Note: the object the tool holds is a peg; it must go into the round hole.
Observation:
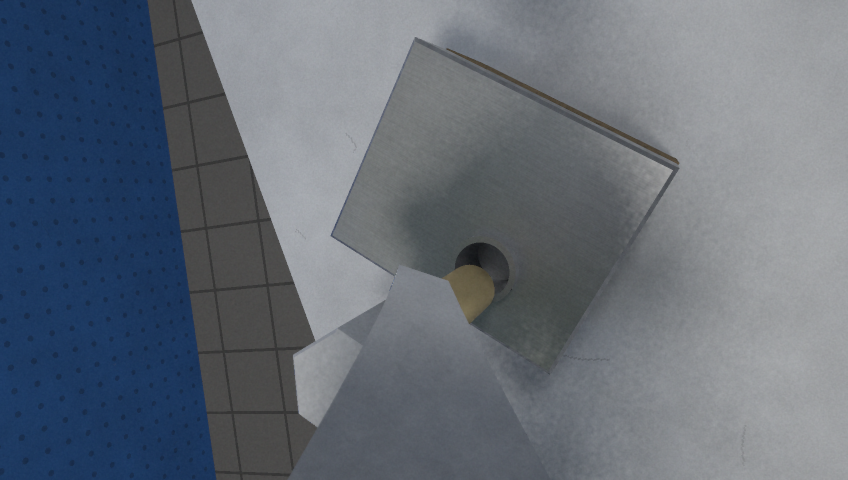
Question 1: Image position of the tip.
x=470, y=288
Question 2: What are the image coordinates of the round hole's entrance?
x=481, y=270
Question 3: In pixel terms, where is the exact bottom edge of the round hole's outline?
x=481, y=297
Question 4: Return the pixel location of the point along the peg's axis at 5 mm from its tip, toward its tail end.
x=465, y=292
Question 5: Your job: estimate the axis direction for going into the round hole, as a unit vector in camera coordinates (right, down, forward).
[0.38, -0.16, 0.91]
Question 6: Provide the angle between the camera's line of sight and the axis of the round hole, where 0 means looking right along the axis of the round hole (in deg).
21°
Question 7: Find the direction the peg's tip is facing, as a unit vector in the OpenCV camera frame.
[0.38, -0.16, 0.91]
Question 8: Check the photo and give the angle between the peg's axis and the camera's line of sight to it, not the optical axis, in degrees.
23°
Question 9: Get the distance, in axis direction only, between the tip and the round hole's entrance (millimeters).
6.7 mm
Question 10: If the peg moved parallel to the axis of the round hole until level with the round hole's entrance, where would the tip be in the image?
x=477, y=283
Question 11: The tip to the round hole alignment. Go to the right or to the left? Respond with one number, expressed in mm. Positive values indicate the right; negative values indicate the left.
1.1
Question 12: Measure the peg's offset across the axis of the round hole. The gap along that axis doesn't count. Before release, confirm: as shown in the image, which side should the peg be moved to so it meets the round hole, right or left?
Right
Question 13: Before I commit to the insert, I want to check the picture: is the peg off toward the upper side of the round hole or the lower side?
It's off toward the lower side in the picture.
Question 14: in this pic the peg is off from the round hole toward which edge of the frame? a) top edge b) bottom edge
b
